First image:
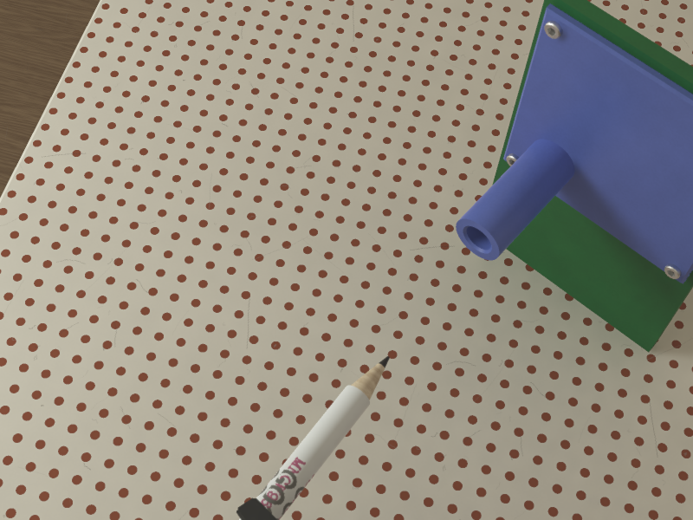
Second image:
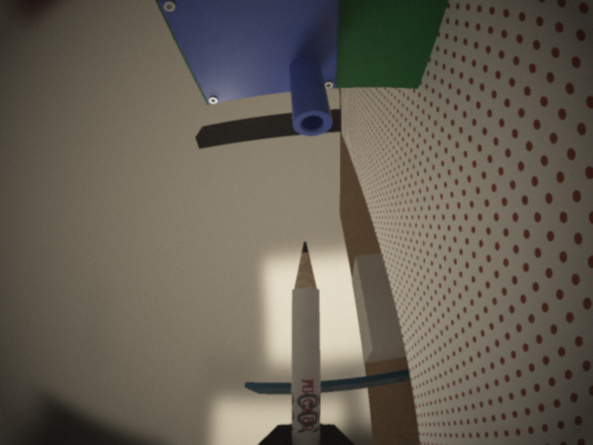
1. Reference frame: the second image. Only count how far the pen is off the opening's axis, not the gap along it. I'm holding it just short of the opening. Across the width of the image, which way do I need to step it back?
To the right.
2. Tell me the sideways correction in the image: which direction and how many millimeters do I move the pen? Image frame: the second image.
Right, 8.2 mm
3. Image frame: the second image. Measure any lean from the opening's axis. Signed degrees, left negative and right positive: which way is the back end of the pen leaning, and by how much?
-3.1°
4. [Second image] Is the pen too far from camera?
No
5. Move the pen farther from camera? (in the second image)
Yes
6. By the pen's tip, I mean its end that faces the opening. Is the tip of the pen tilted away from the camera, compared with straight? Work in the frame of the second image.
Yes
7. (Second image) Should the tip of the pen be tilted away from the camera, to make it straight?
No
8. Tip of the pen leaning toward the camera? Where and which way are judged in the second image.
No
